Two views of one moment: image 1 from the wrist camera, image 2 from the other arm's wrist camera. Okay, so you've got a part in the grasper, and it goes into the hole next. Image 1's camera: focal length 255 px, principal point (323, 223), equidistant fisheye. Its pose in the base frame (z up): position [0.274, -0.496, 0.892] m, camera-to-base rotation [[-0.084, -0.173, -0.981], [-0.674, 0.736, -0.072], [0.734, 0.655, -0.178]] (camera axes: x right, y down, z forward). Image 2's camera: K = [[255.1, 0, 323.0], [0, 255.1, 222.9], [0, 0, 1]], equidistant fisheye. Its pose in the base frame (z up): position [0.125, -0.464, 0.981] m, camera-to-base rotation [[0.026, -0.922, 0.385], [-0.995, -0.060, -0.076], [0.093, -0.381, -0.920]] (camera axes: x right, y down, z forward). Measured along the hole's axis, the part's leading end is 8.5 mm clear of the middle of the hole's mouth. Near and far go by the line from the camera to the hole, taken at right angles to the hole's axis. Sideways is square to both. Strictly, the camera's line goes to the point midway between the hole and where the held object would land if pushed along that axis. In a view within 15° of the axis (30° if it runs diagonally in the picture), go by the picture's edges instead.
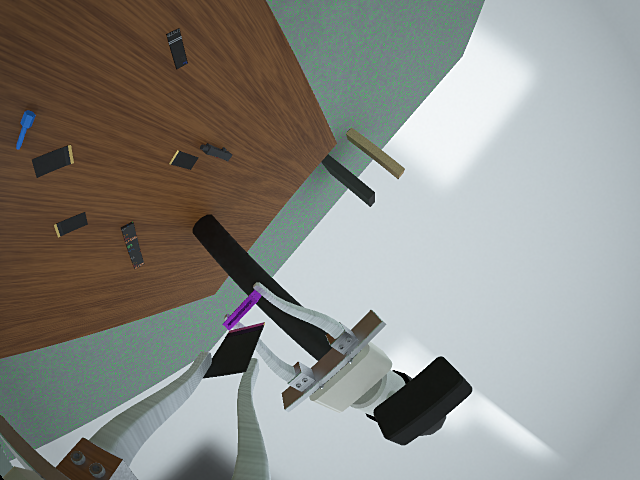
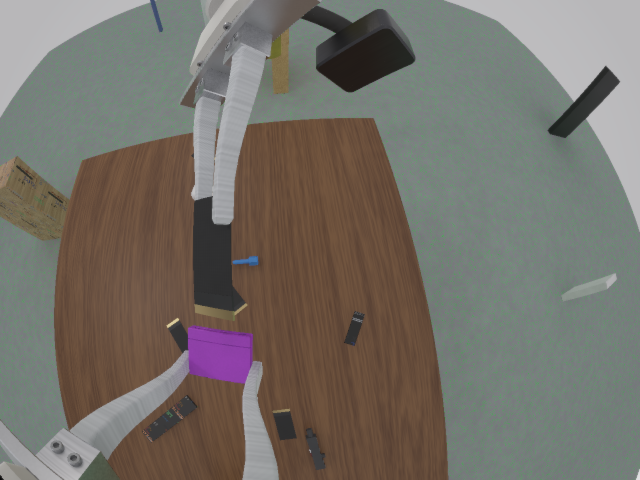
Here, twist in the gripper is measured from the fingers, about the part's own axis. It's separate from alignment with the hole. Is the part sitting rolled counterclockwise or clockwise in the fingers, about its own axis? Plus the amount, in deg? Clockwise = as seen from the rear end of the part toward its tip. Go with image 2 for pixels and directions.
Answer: 19.9 deg counterclockwise

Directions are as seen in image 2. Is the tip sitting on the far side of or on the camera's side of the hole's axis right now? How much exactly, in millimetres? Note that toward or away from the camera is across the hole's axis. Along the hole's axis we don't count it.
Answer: 9 mm to the camera's side

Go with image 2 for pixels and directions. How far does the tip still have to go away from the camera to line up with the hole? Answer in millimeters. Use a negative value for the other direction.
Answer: 9

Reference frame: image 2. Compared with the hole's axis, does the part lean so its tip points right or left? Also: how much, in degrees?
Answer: 5.7 deg right

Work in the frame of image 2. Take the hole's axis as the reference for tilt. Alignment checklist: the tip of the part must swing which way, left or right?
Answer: left

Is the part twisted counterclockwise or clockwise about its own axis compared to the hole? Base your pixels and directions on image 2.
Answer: clockwise

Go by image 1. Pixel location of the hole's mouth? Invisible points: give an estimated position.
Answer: (239, 313)

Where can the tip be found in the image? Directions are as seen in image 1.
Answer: (246, 327)

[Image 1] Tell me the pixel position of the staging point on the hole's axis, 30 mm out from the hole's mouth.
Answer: (225, 329)

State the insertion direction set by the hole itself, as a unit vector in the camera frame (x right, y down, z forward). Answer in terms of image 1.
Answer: [-0.06, 0.04, 1.00]

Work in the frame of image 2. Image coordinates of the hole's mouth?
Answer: (219, 331)

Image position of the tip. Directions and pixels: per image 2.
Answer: (213, 316)

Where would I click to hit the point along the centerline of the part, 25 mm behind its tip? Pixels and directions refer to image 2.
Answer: (210, 258)

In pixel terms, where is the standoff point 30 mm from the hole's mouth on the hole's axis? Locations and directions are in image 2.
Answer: (222, 267)

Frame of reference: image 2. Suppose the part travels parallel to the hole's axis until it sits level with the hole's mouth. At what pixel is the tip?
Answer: (213, 335)

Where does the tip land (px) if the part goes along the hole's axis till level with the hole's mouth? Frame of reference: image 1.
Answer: (249, 322)
